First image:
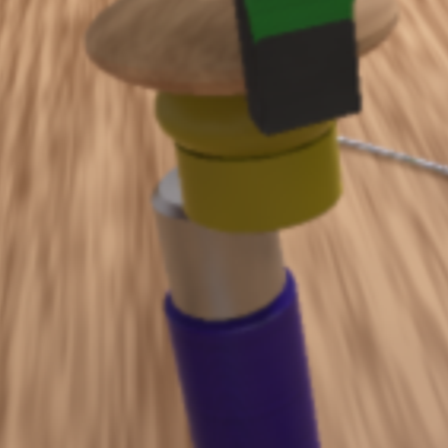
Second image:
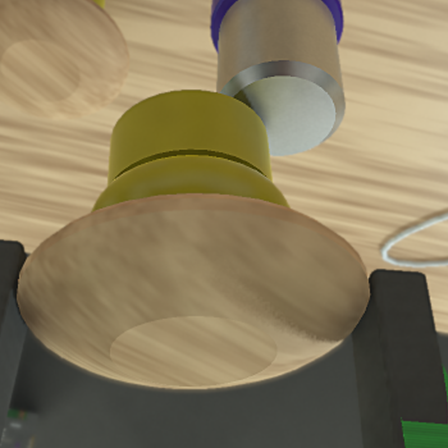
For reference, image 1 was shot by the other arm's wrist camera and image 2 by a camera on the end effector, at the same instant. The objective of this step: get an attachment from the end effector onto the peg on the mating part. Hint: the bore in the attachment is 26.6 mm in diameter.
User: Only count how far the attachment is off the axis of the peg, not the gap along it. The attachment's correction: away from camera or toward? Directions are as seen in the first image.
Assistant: Away from the camera.
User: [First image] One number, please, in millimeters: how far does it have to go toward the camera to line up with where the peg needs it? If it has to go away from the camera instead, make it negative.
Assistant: -15.5 mm
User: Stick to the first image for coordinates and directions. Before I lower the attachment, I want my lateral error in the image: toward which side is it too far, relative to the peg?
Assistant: The right.
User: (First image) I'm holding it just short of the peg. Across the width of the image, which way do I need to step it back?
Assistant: To the left.
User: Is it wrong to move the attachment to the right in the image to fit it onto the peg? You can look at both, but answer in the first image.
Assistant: Yes
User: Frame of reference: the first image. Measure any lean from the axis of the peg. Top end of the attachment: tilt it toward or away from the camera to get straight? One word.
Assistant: toward
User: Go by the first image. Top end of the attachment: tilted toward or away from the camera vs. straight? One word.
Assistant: away
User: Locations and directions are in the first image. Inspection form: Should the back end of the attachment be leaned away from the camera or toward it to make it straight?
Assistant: The back end should be leaned 5° toward the camera.
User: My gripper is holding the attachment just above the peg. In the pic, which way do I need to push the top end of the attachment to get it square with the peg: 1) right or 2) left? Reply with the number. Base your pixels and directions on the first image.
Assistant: 2
